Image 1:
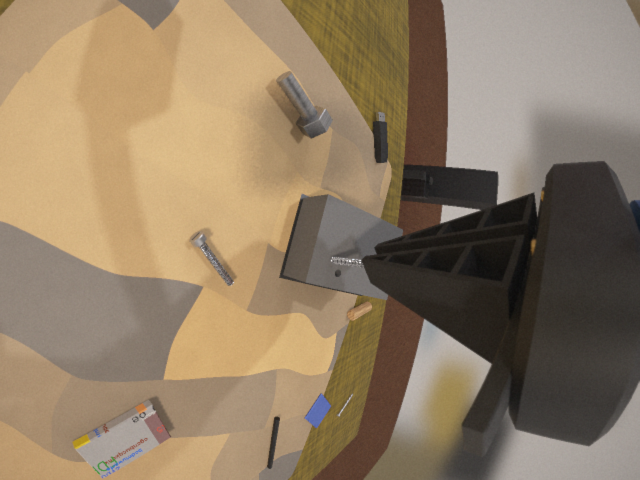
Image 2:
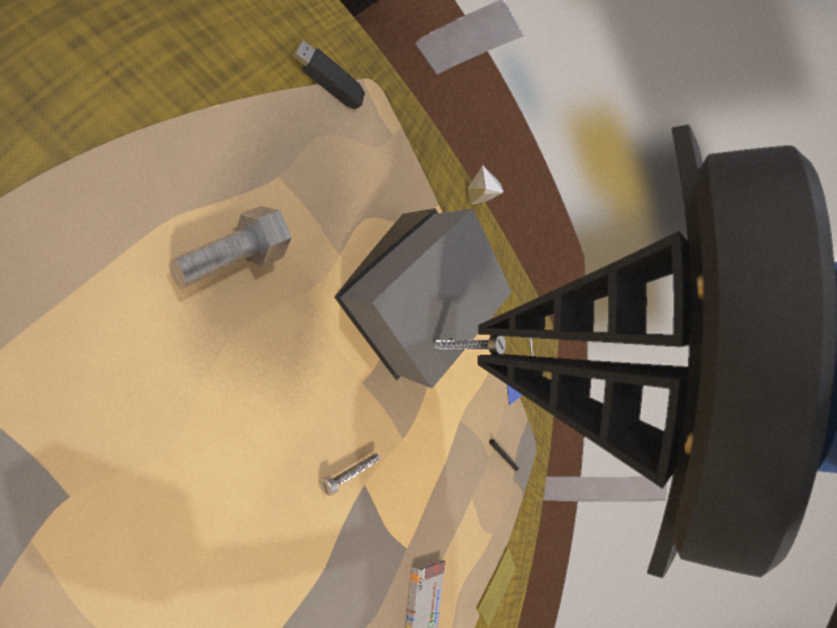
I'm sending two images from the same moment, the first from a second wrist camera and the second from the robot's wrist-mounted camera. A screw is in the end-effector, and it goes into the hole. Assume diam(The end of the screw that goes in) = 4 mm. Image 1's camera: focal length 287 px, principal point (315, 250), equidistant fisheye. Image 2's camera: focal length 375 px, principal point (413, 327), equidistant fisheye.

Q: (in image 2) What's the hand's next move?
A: Swing the screw's rear end 10° down in the image and 3° towards the camera, pivoting on its leading end. Move the screw 2 mm up in the image and 9 mm away from the camera. Then slide it straight in.
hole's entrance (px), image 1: (338, 273)
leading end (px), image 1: (333, 260)
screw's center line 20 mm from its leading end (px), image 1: (361, 263)
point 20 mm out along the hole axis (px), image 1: (361, 278)
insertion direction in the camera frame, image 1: [-0.55, -0.08, 0.83]
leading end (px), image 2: (437, 344)
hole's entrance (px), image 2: (450, 342)
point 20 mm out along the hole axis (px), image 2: (483, 350)
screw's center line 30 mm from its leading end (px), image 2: (495, 344)
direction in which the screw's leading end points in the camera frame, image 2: [-0.69, 0.03, 0.73]
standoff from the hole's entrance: 2 mm
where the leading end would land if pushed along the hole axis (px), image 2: (434, 343)
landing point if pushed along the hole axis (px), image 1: (331, 259)

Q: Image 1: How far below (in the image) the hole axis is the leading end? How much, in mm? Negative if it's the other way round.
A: -7

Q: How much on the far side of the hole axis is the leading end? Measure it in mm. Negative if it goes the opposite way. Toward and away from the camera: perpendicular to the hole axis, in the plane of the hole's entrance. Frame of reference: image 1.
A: -7

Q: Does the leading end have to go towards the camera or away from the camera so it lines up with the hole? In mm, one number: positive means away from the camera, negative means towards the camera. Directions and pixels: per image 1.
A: 7
